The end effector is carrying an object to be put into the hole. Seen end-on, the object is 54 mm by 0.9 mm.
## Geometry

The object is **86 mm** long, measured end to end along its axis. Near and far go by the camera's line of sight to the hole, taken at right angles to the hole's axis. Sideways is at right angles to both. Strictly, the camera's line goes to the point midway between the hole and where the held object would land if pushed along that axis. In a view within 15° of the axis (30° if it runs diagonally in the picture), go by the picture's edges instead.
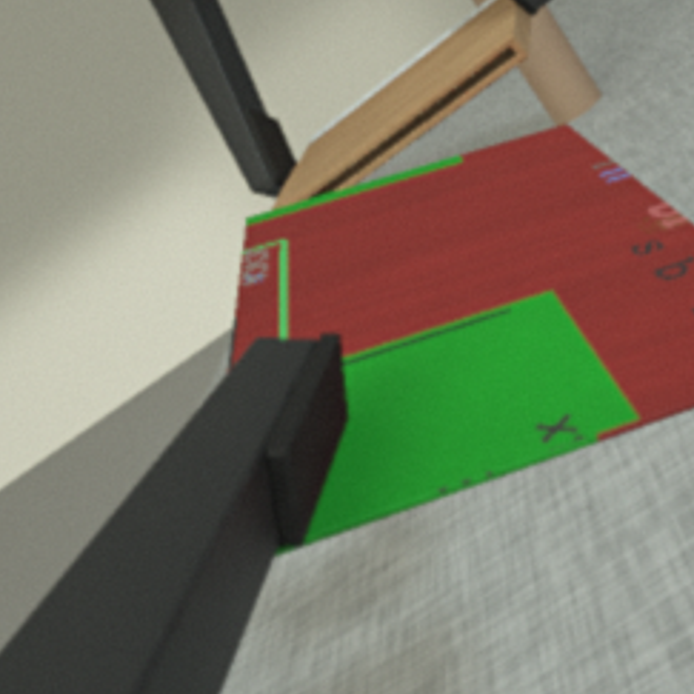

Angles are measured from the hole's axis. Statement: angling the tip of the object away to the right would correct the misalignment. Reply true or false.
true
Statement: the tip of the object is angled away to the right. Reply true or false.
false
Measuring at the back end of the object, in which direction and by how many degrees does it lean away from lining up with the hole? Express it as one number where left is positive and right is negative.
-11°
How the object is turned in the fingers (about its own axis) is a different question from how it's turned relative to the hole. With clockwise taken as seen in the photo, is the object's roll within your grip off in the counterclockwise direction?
Yes
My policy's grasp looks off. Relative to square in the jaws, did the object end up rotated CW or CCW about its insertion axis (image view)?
CCW
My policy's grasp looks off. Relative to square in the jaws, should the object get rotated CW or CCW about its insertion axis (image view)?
CW
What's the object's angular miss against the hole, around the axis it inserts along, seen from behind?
25 degrees clockwise
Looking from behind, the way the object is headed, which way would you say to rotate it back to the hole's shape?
Counterclockwise.
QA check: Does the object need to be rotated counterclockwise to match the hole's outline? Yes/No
Yes
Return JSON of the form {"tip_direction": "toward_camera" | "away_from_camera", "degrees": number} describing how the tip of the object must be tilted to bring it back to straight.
{"tip_direction": "toward_camera", "degrees": 14}
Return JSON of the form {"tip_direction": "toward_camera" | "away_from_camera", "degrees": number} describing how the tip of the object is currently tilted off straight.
{"tip_direction": "away_from_camera", "degrees": 14}
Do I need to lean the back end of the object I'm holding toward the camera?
No.
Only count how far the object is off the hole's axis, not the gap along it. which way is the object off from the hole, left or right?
right
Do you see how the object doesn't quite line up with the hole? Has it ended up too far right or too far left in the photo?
It's ended up too far right.
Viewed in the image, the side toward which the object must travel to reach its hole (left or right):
Left
